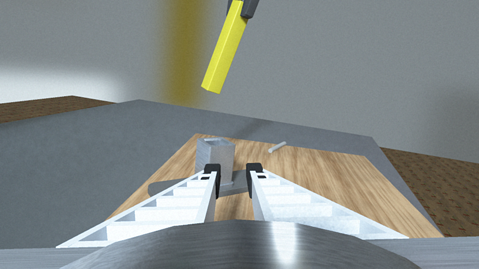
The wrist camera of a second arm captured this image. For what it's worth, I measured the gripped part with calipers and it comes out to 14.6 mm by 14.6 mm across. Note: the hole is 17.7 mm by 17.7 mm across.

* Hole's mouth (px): (216, 141)
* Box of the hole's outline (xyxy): [203, 138, 229, 145]
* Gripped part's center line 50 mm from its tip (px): (229, 40)
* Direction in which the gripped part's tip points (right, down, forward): [-0.37, 0.90, 0.20]
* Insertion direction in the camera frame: [-0.11, 0.96, 0.25]
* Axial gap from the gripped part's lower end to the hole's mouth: 45.5 mm
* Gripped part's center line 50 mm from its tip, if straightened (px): (214, 36)
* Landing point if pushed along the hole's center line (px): (206, 135)
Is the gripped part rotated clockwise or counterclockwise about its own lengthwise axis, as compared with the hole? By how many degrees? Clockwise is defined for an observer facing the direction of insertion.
Can't tell exactly from this view: somewhere between 13.0 degrees clockwise and 18.0 degrees counterclockwise. A closer look or another angle would help.
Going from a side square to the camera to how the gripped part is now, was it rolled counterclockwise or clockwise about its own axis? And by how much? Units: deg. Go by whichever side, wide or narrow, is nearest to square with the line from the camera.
Can't tell exactly from this view: probably between 11.0 degrees counterclockwise and 42.0 degrees counterclockwise. A closer look or another angle would help.
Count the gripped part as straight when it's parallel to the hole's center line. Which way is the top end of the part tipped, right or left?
It's tipped right.
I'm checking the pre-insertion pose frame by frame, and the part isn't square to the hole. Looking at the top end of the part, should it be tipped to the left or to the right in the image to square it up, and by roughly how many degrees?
To the left, about 15.6°
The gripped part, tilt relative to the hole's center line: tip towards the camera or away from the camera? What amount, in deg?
Towards, 0.5 degrees
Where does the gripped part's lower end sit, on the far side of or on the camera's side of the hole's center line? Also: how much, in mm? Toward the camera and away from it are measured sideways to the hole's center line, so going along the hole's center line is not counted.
Can't tell exactly from this view: somewhere between 9.0 mm to the far side and 23.0 mm to the far side. I'd look again from closer, or from another side.
